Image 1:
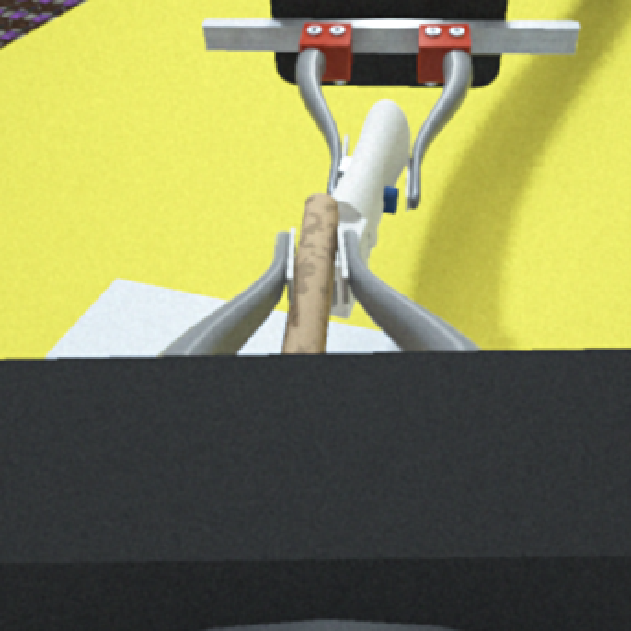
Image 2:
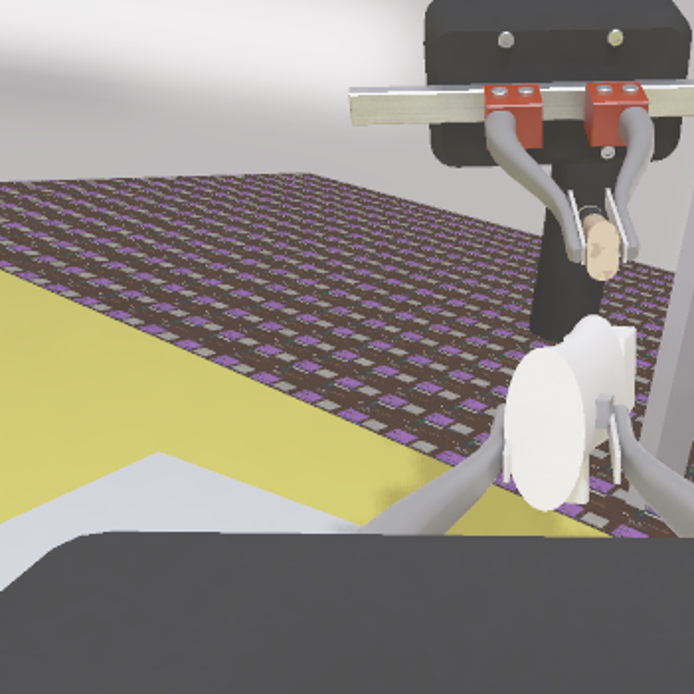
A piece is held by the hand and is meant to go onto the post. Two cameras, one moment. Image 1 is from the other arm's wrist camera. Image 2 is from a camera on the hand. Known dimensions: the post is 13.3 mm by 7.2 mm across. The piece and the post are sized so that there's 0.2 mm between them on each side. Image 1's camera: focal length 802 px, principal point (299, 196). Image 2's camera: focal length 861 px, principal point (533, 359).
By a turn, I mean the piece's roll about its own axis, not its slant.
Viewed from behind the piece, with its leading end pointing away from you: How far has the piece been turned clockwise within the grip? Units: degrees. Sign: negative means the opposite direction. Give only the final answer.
0

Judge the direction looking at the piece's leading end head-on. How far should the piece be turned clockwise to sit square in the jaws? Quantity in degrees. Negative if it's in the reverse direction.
0
